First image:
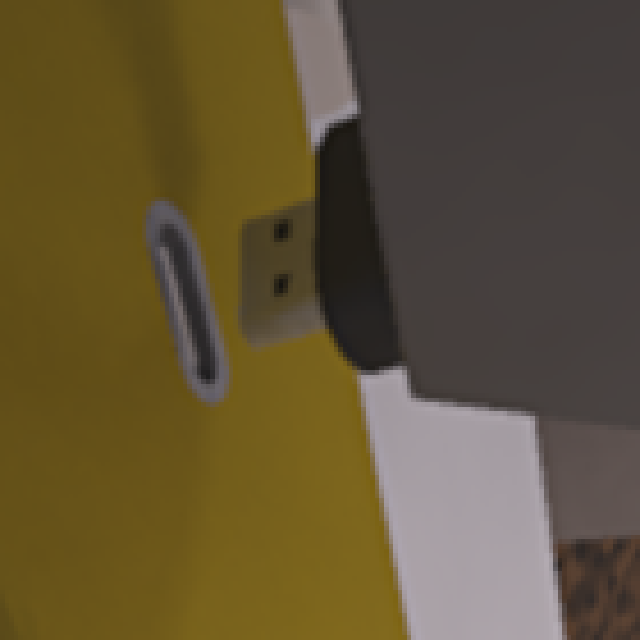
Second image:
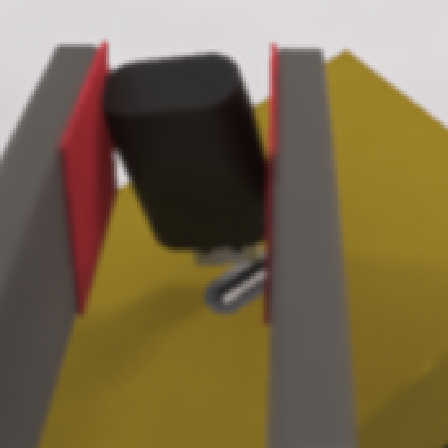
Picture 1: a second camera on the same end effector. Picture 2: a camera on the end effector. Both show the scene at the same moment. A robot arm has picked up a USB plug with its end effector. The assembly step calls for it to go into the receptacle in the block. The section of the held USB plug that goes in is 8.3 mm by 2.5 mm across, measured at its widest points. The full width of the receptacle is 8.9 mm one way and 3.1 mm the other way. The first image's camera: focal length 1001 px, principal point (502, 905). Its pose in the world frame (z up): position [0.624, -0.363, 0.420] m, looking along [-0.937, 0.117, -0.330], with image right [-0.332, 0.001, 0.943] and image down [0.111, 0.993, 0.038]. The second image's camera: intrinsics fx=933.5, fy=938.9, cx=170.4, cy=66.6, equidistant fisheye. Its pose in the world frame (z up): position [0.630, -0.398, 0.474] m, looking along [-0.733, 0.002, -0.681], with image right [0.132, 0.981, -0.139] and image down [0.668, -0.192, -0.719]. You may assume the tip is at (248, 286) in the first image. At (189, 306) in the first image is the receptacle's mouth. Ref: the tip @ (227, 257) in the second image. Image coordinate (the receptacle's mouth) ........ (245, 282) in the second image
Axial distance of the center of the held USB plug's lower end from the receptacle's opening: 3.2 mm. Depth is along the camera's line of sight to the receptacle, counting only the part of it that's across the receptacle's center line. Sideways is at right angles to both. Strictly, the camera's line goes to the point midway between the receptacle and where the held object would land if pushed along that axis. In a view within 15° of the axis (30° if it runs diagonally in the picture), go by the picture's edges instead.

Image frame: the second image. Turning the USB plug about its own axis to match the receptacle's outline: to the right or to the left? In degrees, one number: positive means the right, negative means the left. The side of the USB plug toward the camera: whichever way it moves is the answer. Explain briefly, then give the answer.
Across its tip, its midline runs from (194, 259) to (261, 254)
Matched to the receptacle, that would run from (200, 276) to (254, 237)
So it's rolled about 39° to the left
=> +39

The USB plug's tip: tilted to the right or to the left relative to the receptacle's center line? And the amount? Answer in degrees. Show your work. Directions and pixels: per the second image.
Tip at (227, 257)
30 mm back along its center line: (169, 88)
If it were straight, that would be at (198, 77)
The difference has a component of 29.9 px to the left
At about 10.42 px/mm, that's 29.9 / 10.42 = 2.9 mm
Its rear end leans asin(2.9 / 30) = 6° that way, so its tip points to the right
=> 6 deg right

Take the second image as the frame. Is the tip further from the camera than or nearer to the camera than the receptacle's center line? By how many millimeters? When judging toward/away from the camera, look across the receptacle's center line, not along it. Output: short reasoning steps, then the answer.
The second image: tip at (227, 257), receptacle at (245, 282)
The first image: tip at (248, 286), receptacle at (189, 306)
Let g be the gap along the axis, d the offset away from the second image's camera, and s the offset to the right in the second image
s ≈ -1.6 mm
In the second image it looks 3.3 mm out along the axis: 0.55 g + 0.83 d + 0.01 s = 3.3
In the first image it looks 4.0 mm out along the axis: 0.84 g + 0.46 d - 0.28 s = 4.0
Solving: g = 3.2 mm, d = 1.9 mm
=> 1.9 mm further

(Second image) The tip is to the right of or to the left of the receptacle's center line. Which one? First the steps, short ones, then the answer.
Tip at (227, 257), receptacle at (245, 282)
Gap along the axis ≈ 3.2 mm
Pushed straight in, it lands at (230, 271)
Its miss has a component of 13.5 px to the left
Scale that way ≈ 8.21 px/mm
Offset = 13.5 / 8.21 = 1.6 mm
=> Left
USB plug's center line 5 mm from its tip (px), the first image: (316, 264)
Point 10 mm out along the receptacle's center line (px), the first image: (328, 280)
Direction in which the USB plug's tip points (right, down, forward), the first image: [-0.93, 0.06, 0.36]
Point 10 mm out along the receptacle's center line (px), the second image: (238, 233)
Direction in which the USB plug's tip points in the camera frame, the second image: [0.23, 0.69, 0.69]
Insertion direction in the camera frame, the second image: [0.14, 0.72, 0.68]
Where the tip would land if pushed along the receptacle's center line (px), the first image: (206, 294)
